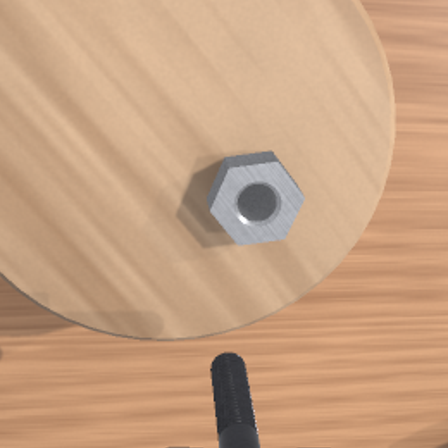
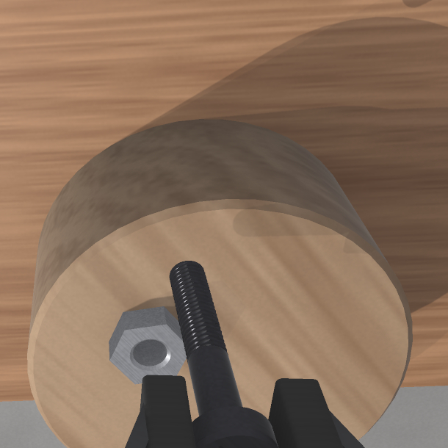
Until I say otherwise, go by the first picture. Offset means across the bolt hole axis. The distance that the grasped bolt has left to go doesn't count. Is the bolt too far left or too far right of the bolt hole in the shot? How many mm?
Left, 12 mm

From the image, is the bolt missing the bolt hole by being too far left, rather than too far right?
Yes

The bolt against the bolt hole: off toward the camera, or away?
away

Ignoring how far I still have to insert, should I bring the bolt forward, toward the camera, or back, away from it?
I should bring it forward.

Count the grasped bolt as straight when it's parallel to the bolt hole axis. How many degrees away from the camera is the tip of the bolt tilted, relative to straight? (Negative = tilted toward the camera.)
3°

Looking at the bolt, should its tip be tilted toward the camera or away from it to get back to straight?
toward

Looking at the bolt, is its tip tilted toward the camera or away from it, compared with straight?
away
